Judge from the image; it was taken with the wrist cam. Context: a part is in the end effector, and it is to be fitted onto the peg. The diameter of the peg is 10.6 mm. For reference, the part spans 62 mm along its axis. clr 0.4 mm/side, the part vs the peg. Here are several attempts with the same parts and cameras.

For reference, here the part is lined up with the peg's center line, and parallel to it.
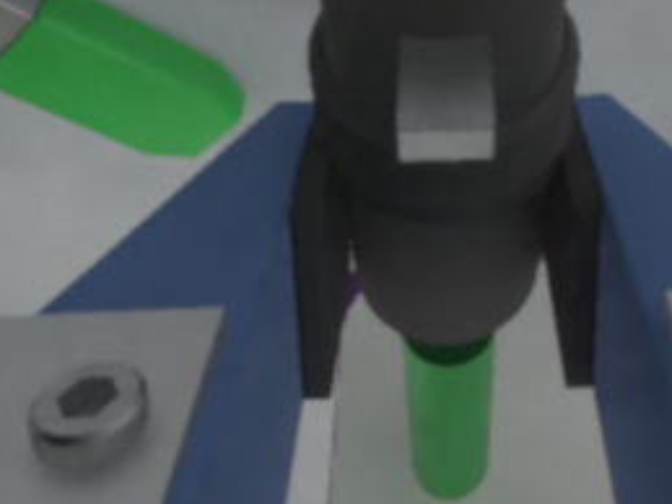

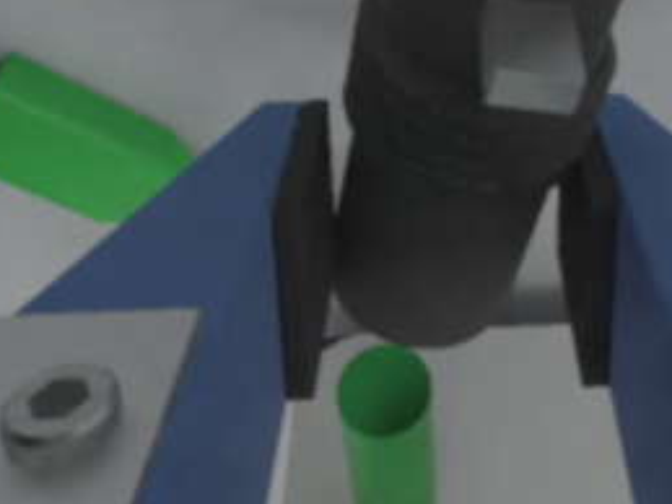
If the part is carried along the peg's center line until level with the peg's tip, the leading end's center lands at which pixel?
(425, 369)
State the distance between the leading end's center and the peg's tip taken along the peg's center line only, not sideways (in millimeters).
20 mm

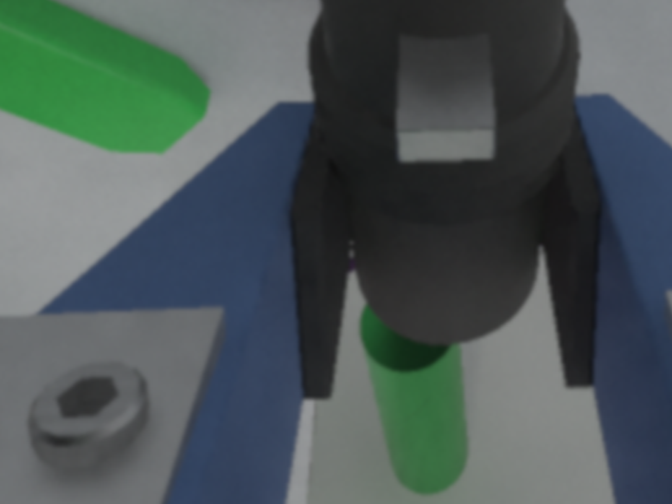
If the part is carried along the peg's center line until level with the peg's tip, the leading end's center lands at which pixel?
(451, 303)
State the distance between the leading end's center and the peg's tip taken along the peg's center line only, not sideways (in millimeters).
10 mm
